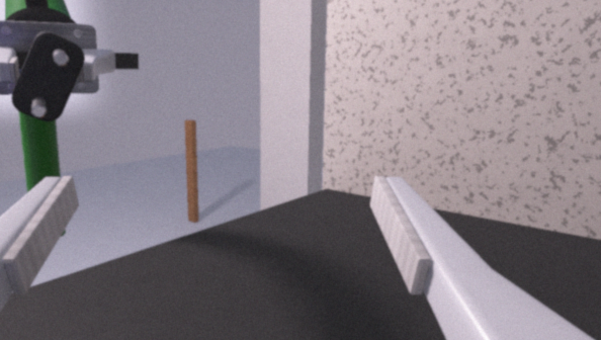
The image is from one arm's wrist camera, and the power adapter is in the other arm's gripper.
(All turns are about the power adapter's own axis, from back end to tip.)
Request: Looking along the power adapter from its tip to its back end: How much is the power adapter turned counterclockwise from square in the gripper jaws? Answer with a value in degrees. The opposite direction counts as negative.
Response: -26
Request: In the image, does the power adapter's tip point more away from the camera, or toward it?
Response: Toward
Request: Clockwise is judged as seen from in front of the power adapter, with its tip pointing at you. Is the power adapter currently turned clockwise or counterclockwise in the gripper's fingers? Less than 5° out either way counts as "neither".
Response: Clockwise
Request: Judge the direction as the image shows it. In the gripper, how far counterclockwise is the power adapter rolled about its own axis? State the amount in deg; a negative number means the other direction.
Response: -26
